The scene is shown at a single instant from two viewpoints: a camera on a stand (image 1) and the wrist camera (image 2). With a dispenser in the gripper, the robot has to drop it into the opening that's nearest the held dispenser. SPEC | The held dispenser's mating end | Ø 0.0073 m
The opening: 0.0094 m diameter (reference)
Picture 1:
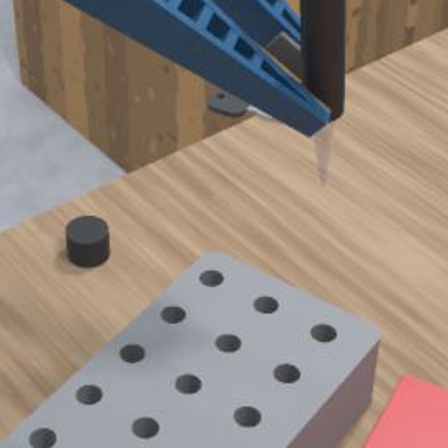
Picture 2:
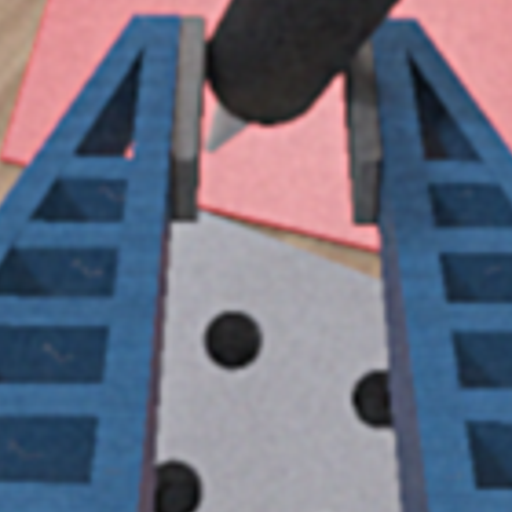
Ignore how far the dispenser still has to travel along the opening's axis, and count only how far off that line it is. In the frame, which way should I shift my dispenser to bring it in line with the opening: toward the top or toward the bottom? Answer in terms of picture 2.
bottom
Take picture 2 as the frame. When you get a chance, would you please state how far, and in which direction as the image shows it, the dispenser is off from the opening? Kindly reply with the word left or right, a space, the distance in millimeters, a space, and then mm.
left 2.4 mm
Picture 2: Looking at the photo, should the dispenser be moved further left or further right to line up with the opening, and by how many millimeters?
Further right, 2.4 mm
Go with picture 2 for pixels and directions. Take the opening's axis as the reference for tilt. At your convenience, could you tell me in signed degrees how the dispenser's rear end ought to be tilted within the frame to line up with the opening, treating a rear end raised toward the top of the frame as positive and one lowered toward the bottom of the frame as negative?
+2°
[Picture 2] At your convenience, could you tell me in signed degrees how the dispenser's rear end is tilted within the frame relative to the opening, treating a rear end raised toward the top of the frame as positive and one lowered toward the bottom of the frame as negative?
-2°
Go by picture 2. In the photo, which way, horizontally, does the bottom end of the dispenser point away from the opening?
Left
